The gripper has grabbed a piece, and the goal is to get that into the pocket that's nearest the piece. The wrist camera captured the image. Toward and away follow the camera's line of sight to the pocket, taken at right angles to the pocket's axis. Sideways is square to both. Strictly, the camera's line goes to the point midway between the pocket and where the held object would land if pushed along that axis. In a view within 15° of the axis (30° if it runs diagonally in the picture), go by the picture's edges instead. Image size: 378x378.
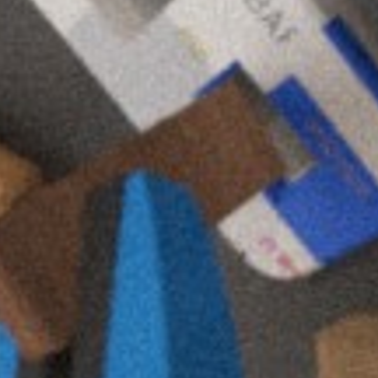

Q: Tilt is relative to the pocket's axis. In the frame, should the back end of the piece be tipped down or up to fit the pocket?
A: down
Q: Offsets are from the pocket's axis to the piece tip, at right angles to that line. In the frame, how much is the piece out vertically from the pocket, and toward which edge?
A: 1.1 mm, toward the top edge
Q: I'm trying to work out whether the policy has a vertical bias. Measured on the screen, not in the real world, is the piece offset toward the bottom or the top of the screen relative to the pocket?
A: Top
